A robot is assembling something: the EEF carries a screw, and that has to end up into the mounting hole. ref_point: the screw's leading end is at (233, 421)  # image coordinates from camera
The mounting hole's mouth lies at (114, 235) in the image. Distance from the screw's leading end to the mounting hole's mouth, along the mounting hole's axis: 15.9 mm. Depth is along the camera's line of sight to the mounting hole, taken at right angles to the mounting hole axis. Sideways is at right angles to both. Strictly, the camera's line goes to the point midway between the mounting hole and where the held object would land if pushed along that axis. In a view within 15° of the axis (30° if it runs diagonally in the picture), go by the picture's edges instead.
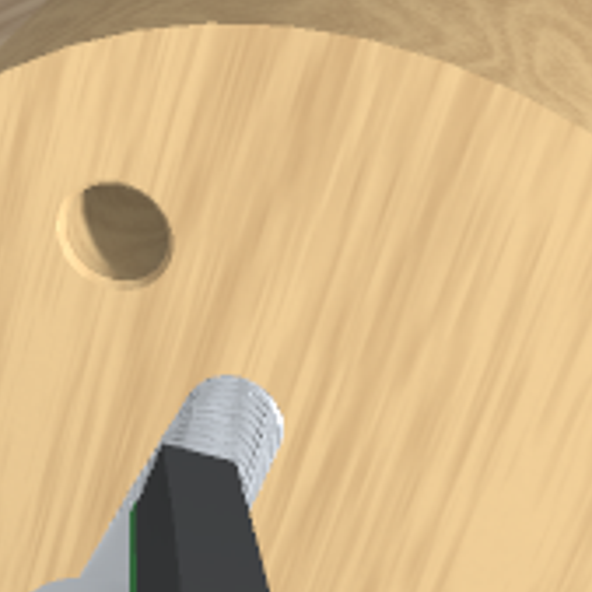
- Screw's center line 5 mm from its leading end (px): (217, 450)
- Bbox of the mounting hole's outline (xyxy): [63, 186, 166, 284]
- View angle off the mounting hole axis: 33 degrees
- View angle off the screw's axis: 29 degrees
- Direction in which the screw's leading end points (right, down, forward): [0.31, -0.28, 0.91]
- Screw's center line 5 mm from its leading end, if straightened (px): (215, 456)
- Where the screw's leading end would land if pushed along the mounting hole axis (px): (283, 320)
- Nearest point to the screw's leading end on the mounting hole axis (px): (49, 327)
